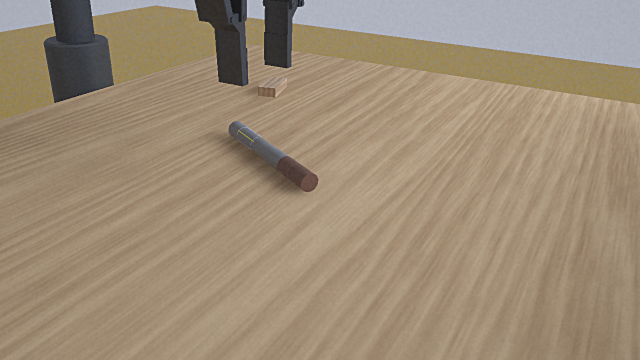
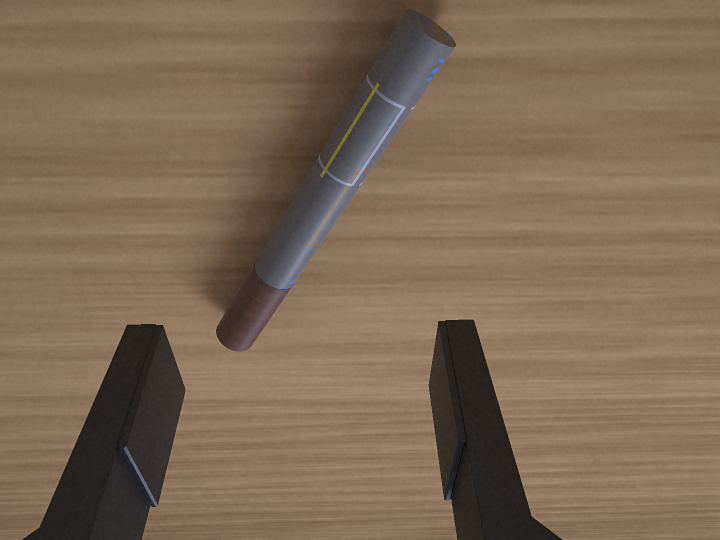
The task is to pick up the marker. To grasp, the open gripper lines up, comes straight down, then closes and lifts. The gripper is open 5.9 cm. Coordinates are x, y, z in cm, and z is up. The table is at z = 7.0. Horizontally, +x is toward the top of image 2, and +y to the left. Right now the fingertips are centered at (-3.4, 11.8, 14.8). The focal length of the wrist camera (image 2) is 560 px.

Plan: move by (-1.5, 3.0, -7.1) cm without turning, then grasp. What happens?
A finger hits the marker on the way in.

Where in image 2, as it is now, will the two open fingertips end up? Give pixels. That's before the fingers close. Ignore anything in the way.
(142, 220) and (316, 218)

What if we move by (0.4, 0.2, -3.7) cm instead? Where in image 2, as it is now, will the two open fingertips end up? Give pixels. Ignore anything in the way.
(194, 240) and (411, 238)

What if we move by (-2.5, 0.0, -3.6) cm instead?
(219, 317) and (411, 314)

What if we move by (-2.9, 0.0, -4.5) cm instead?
(224, 303) and (407, 300)
